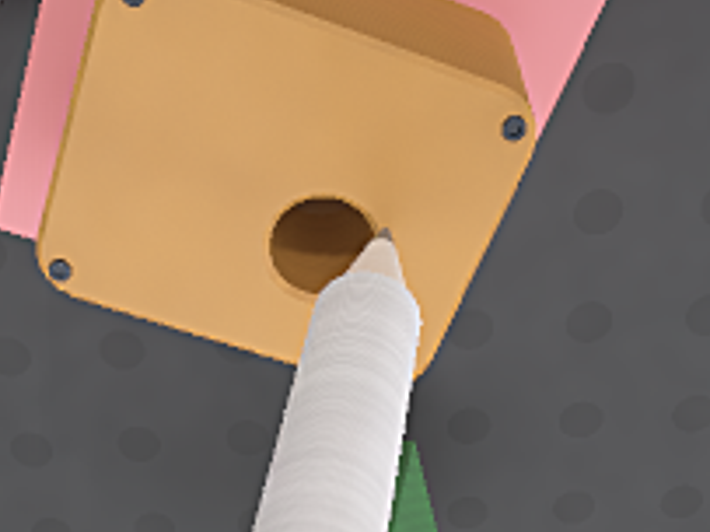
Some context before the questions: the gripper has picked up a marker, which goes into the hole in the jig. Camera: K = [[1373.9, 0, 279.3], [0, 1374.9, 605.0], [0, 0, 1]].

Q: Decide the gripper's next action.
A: Tilt the marker's back end 8° right, pivoting on its leading end. Shift the marker 1.2 cm left and 0.4 cm farther from the camera. Then slide it straight in.
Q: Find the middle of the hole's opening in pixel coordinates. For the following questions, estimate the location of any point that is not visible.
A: [322, 250]
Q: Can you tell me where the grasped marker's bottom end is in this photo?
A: [385, 232]
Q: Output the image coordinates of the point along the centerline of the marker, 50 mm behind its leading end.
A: [351, 388]
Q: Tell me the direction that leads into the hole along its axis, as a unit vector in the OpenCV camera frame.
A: [0.02, -0.67, 0.74]
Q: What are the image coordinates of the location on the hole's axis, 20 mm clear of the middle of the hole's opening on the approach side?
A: [323, 307]
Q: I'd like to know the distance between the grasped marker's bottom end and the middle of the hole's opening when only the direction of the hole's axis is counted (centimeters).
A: 0.1 cm
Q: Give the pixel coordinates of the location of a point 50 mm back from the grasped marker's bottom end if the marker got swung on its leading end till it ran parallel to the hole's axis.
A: [398, 388]
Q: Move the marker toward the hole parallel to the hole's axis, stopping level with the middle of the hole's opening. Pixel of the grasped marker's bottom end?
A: [385, 228]
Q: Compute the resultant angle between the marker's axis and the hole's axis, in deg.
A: 8°
